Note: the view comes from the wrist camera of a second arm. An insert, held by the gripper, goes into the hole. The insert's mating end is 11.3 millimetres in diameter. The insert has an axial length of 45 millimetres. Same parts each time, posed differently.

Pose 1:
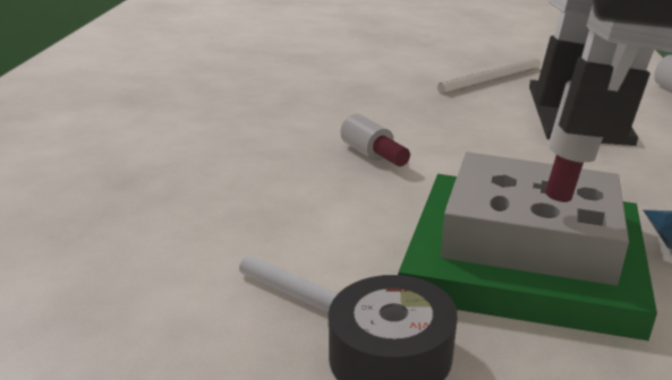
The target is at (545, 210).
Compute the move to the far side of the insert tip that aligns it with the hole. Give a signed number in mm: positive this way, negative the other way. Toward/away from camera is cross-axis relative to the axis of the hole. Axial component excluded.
+1.8
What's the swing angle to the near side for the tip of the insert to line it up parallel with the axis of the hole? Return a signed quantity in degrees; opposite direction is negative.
-4
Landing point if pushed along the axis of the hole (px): (554, 214)

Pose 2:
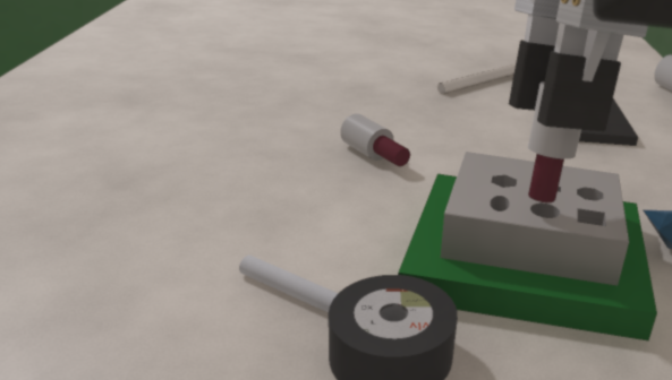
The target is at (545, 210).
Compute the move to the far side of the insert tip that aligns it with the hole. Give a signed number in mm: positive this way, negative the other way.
+3.1
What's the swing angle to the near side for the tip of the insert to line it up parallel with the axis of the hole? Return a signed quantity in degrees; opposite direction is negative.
-11
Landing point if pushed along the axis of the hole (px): (539, 212)

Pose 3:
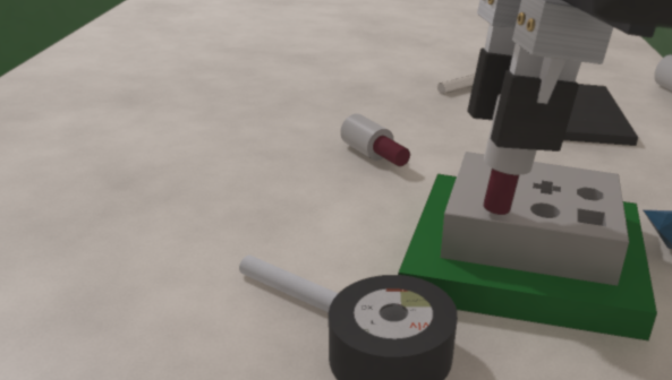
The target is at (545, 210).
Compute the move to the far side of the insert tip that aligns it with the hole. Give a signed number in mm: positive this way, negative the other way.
+9.5
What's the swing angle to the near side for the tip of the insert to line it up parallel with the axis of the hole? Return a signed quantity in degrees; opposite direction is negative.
-4
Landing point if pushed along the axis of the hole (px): (495, 213)

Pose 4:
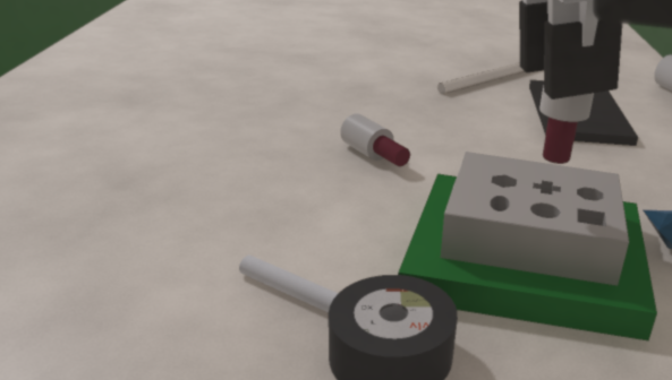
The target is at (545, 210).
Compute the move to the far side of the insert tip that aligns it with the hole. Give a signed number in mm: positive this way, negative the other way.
-2.6
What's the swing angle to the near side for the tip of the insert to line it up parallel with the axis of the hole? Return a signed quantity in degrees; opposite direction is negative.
0
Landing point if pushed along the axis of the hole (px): (547, 207)

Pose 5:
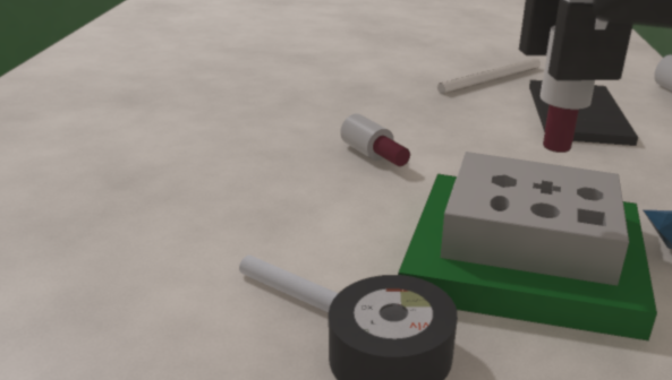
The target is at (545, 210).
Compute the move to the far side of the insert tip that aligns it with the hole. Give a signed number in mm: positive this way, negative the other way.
0.0
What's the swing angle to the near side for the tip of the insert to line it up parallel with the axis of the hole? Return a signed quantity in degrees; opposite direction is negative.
0
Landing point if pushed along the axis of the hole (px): (545, 210)

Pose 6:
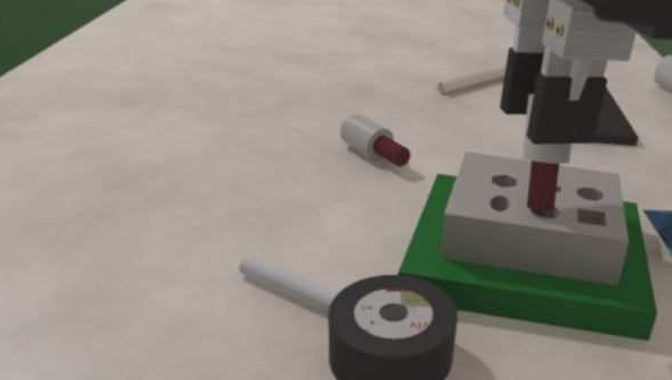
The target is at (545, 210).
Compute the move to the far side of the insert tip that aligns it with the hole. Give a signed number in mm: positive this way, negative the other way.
+2.7
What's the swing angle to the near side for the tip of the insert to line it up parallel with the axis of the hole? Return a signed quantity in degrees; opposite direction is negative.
-20
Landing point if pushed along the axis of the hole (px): (539, 212)

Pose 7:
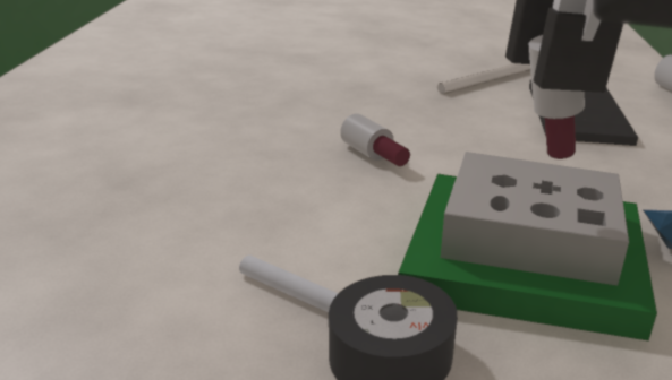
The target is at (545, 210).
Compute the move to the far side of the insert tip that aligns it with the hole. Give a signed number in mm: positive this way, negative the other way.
-1.3
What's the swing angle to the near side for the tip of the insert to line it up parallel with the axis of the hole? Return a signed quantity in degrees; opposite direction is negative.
+6
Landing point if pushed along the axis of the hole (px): (550, 209)

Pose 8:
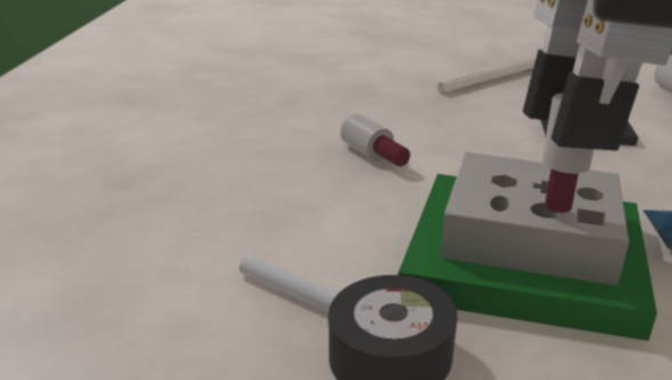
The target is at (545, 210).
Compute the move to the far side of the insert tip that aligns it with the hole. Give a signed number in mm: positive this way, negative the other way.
+0.6
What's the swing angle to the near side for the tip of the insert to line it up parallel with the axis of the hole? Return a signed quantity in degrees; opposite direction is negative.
-2
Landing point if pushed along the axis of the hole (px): (556, 213)
